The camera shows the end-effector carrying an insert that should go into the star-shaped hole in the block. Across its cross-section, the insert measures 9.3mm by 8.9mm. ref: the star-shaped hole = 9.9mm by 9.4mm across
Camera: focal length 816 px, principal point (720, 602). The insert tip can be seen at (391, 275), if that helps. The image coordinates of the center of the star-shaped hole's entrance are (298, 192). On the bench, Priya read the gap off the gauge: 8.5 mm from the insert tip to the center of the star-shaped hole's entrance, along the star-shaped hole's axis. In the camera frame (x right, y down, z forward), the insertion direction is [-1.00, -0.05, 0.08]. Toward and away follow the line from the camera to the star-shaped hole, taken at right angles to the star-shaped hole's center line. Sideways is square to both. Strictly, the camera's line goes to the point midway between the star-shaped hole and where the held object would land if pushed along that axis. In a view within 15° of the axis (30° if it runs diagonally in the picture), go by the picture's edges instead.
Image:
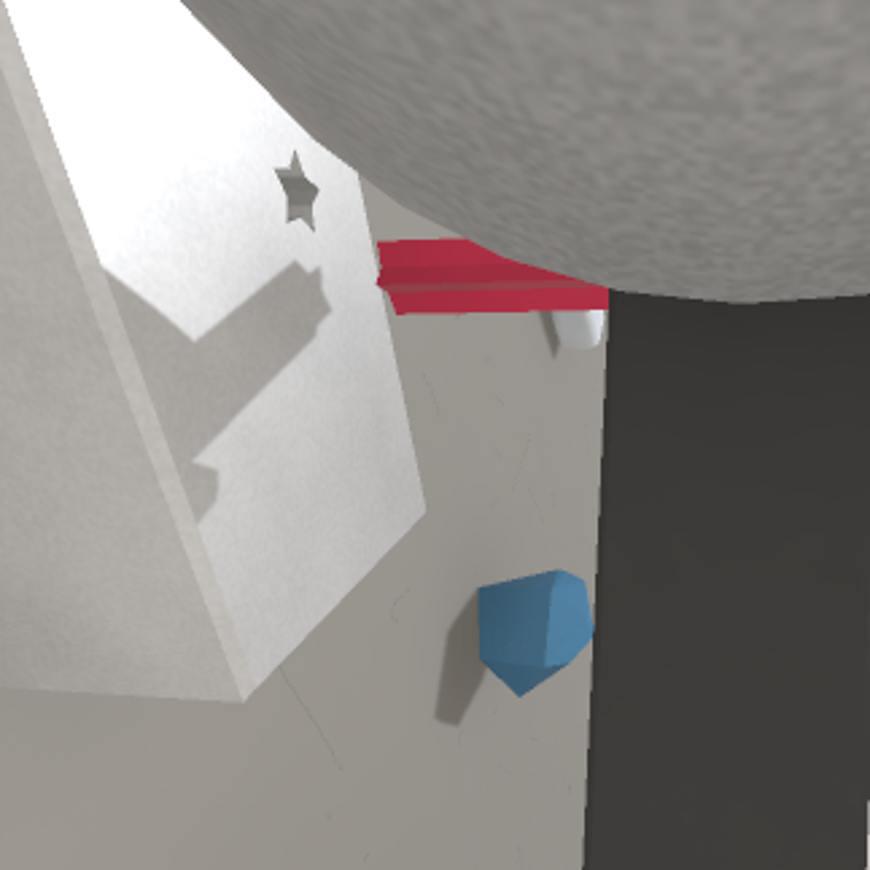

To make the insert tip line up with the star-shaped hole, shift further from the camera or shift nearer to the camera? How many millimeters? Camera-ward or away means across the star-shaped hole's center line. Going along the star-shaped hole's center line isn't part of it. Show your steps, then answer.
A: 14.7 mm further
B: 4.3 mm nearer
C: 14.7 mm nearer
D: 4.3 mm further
Tip at (391, 275), star-shaped hole at (298, 192)
Gap along the axis ≈ 8.5 mm
Pushed straight in, it lands at (330, 274)
Its miss has a component of 18.0 px further from the camera
Scale that way ≈ 4.2 px/mm
Offset = 18.0 / 4.2 = 4.3 mm
Answer: B
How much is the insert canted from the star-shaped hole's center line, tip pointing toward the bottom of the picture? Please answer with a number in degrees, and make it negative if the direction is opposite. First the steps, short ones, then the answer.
Tip at (391, 275)
20 mm back along its center line: (535, 272)
If it were straight, that would be at (536, 278)
The difference has a component of 6.5 px toward the top of the picture
At about 8.16 px/mm, that's 6.5 / 8.16 = 0.8 mm
Its tail end leans asin(0.8 / 20) = 2° that way, so its tip points toward the bottom of the picture
Answer: +2
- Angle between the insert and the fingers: 88 degrees
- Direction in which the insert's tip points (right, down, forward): [-0.99, -0.02, 0.10]
